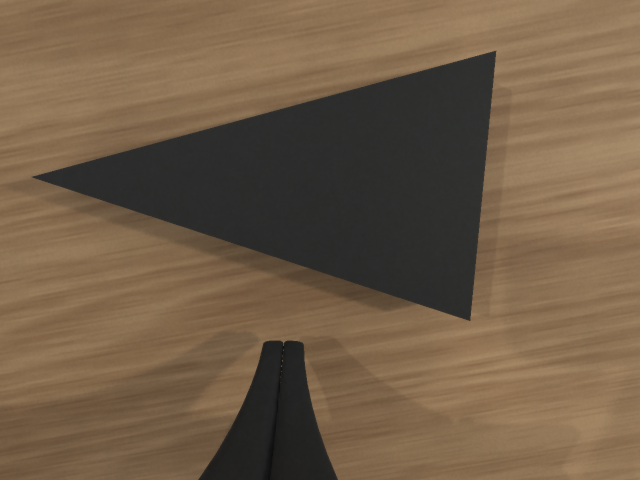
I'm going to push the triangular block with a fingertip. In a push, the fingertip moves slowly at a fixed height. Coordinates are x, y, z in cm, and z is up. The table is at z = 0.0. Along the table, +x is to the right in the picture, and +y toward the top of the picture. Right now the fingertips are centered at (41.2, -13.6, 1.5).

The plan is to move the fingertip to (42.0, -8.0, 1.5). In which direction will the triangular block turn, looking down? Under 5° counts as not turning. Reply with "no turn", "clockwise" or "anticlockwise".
clockwise

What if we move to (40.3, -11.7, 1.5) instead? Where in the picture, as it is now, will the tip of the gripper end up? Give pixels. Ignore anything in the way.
(254, 285)
